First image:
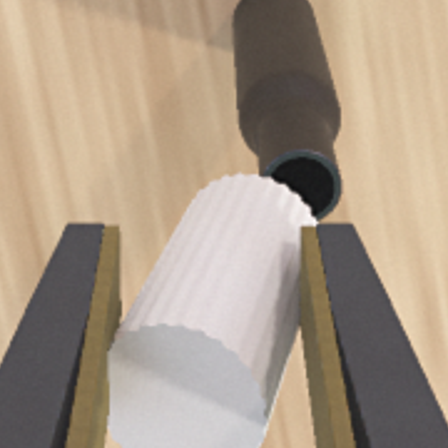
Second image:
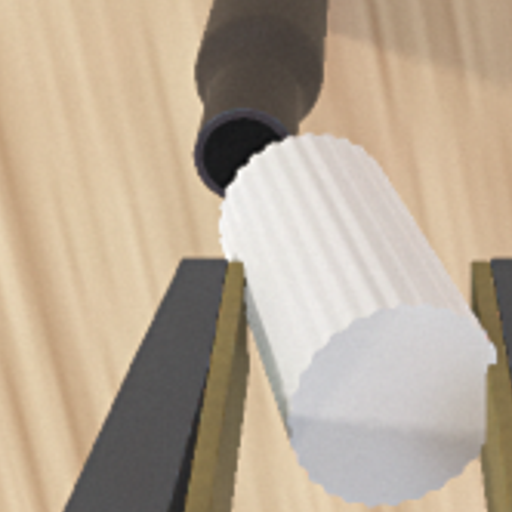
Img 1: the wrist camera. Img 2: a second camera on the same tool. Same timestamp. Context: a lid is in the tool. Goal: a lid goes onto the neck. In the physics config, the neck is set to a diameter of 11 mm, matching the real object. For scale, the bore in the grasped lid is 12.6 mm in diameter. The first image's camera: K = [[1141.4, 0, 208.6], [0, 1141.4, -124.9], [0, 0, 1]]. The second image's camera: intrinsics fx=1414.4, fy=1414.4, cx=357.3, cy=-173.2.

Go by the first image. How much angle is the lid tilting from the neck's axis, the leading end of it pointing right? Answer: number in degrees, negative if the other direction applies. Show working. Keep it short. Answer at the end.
Leading end at (252, 238)
30 mm back along its center line: (183, 394)
If it were straight, that would be at (263, 399)
The difference has a component of 79.2 px left
At about 10.31 px/mm, that's 79.2 / 10.31 = 7.7 mm
Its tail end leans asin(7.7 / 30) = 15° that way, so its leading end points right
Final answer: +15
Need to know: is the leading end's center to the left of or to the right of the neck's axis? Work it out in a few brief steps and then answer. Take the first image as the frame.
Leading end at (252, 238), neck at (301, 188)
Gap along the axis ≈ 13.0 mm
Pushed straight on, it lands at (248, 188)
Its miss has a component of 52.5 px left
Scale that way ≈ 7.5 px/mm
Offset = 52.5 / 7.5 = 7.0 mm
Final answer: Left
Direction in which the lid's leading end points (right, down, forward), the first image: [0.26, -0.20, 0.94]
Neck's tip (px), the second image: (244, 157)
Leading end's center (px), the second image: (306, 215)
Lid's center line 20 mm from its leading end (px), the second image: (359, 325)
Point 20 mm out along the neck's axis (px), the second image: (227, 252)
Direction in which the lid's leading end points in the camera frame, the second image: [-0.26, -0.20, 0.94]
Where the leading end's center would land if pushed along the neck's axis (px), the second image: (310, 156)
